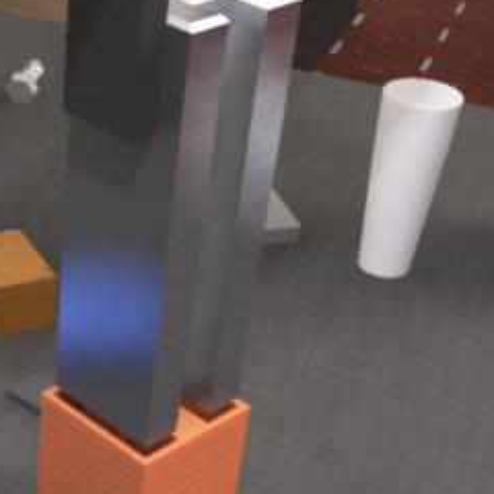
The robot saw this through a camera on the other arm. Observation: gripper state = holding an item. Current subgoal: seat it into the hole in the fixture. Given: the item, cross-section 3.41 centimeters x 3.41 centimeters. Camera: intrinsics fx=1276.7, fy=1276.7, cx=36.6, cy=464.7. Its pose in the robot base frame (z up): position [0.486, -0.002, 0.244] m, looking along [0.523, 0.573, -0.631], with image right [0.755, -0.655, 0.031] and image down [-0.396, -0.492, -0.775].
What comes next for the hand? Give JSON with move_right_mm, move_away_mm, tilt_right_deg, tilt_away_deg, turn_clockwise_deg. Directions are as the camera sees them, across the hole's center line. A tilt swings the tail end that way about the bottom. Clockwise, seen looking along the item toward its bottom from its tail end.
{"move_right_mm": 0.0, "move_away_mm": -0.1, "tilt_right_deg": 0, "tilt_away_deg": 0, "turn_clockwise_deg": 0}
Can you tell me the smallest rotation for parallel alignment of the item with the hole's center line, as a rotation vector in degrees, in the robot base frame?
[0, 0, 0]
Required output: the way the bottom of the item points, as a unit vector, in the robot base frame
[0.00, 0.00, -1.00]
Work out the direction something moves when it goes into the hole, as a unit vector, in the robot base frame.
[0.00, 0.00, -1.00]
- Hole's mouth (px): (145, 399)
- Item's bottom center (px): (146, 395)
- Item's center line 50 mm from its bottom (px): (163, 227)
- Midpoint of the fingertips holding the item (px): (175, 99)
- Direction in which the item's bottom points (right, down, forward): [-0.03, 0.77, 0.63]
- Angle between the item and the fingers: 0°
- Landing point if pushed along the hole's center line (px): (145, 399)
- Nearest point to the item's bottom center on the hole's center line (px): (146, 395)
